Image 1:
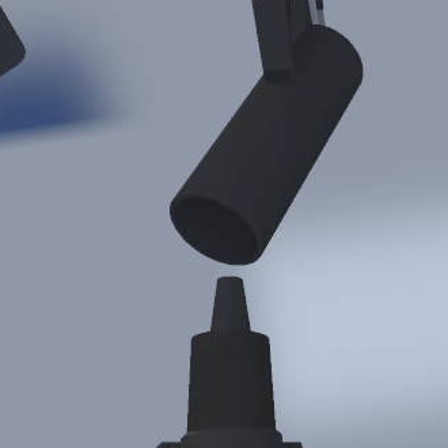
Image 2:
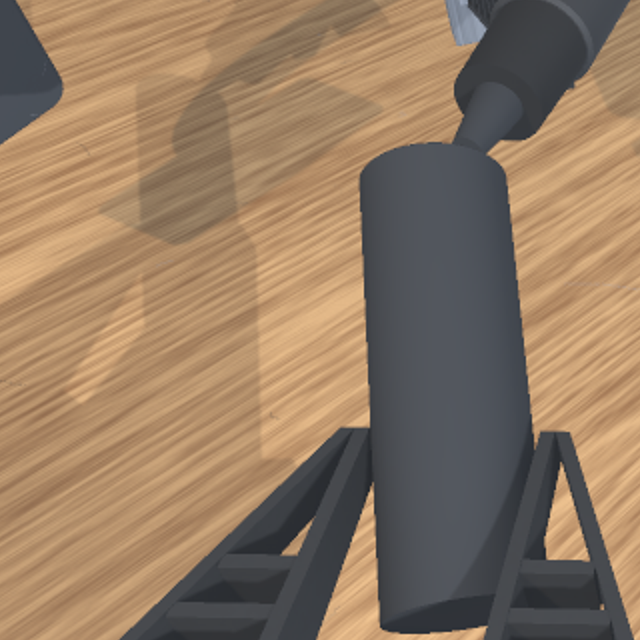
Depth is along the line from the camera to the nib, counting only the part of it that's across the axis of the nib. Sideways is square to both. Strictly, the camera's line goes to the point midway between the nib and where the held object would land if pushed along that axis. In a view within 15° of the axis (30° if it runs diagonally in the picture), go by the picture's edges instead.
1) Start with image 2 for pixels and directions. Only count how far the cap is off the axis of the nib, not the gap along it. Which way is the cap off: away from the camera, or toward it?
toward
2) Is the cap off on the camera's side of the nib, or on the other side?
the camera's side
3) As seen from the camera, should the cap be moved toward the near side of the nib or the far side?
far
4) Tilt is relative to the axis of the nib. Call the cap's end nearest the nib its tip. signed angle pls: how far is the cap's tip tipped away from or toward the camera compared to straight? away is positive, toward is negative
-4°
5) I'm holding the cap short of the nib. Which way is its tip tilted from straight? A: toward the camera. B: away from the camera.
A
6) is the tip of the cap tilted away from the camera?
no
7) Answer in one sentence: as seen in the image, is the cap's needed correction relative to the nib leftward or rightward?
Its needed correction is rightward.
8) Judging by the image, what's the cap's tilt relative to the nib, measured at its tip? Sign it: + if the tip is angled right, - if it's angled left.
-30°
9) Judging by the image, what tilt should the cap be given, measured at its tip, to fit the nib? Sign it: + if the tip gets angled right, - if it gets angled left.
30°
